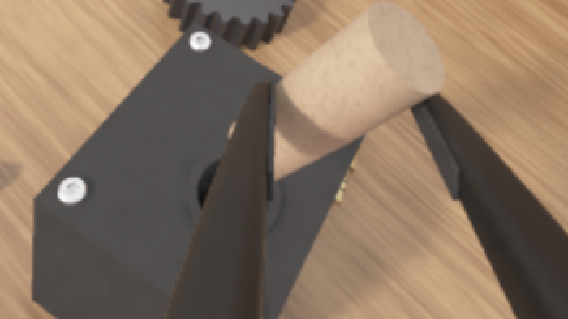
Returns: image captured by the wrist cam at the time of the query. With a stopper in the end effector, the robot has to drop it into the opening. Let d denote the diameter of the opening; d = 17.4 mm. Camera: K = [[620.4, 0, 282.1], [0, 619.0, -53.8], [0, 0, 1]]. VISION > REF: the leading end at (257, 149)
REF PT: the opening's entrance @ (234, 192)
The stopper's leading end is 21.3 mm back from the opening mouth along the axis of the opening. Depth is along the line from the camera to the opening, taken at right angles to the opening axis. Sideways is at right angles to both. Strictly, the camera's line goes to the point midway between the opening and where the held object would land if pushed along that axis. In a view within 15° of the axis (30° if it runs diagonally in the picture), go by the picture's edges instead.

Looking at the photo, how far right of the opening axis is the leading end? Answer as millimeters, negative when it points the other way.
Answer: 0
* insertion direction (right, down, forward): [-0.28, 0.69, 0.67]
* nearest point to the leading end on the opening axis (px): (257, 149)
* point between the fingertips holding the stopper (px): (341, 90)
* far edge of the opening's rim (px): (250, 162)
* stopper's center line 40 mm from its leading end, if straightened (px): (318, 34)

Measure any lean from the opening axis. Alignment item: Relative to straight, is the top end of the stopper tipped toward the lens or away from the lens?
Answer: The top end is tipped 11° away from the lens.
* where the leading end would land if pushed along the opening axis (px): (234, 192)
